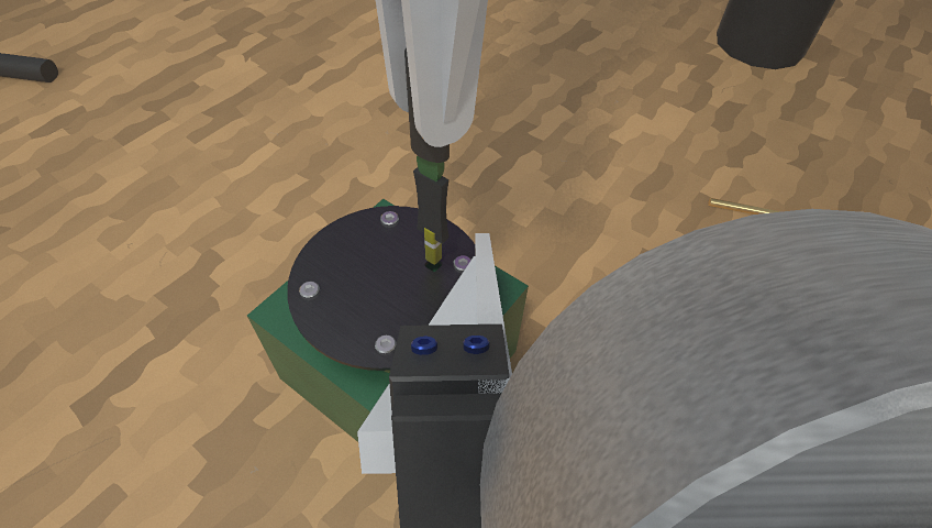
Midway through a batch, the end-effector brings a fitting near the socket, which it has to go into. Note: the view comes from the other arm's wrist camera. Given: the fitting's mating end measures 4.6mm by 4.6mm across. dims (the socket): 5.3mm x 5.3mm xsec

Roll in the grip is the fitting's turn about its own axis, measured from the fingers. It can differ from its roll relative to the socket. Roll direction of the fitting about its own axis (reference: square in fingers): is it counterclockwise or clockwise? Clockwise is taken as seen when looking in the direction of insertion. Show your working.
Across its bottom, its midline runs from [428, 255] to [439, 261]
Square in the fingers, that would run from [430, 253] to [436, 262]
So it's rolled about 25° counterclockwise
So: counterclockwise

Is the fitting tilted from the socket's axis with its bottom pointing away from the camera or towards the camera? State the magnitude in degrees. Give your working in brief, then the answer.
Bottom at [433, 258]
30 mm back along its center line: [431, 199]
If it were straight, that would be at [431, 199]
The difference has a component of 0.0 px away from the camera
At about 2.35 px/mm, that's 0.0 / 2.35 = 0.0 mm
Its rear end leans asin(0.0 / 30) = 0° that way
So: 0°
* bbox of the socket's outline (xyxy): [423, 256, 443, 272]
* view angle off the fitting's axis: 38°
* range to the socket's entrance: 20.6 cm
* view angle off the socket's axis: 37°
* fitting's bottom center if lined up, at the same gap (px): [433, 257]
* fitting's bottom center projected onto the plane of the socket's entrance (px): [434, 264]
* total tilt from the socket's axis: 0°
